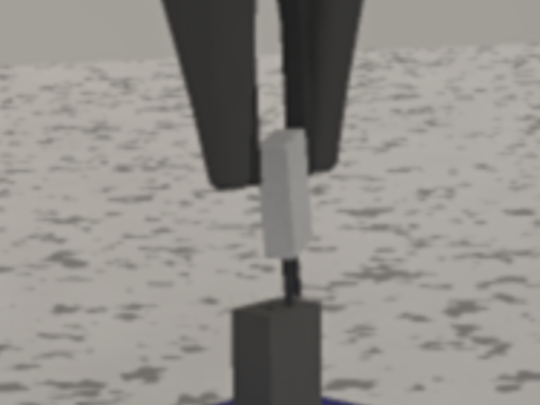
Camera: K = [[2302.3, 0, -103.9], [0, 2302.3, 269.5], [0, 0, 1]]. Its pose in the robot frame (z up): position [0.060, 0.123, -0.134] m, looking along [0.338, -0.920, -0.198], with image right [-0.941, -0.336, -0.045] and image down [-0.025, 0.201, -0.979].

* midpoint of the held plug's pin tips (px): (293, 300)
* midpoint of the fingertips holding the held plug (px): (274, 180)
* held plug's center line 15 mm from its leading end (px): (285, 202)
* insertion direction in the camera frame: [0.05, 0.98, 0.20]
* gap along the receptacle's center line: 3 mm
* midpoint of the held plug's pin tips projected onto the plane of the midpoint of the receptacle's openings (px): (293, 322)
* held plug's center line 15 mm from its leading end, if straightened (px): (292, 198)
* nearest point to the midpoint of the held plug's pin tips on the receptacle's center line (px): (275, 284)
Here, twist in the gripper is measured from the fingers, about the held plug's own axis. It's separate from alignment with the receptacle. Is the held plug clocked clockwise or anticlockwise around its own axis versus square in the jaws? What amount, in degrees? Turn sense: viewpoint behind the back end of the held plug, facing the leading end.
Unclear from this view: somewhere between 13 deg anticlockwise and 52 deg anticlockwise. I'd look again from closer, or from another side.
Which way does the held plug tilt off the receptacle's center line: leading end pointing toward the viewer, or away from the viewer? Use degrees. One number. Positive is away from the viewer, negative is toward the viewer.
+9
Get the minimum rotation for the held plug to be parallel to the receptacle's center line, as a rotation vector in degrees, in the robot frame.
[9, -2, 0]
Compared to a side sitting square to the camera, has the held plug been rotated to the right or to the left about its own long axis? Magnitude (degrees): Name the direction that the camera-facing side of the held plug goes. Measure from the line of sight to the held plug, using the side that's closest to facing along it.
Hard to tell from this view: probably between 42 deg left and 3 deg left. I'd look again from closer, or from another side.
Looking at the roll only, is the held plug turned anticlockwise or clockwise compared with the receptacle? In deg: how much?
Hard to tell from this view: probably between 9 deg anticlockwise and 48 deg anticlockwise. I'd look again from closer, or from another side.
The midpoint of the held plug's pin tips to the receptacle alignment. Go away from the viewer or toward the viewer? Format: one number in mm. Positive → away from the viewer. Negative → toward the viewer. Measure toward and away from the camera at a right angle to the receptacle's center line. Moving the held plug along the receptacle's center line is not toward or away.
+11
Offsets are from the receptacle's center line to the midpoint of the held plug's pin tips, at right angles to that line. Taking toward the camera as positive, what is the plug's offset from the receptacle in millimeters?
11 mm
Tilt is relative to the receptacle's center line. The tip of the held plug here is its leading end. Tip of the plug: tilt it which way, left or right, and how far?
4° to the left
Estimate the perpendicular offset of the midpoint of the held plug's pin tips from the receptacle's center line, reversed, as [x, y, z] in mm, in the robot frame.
[4.5, -10.4, 0.0]
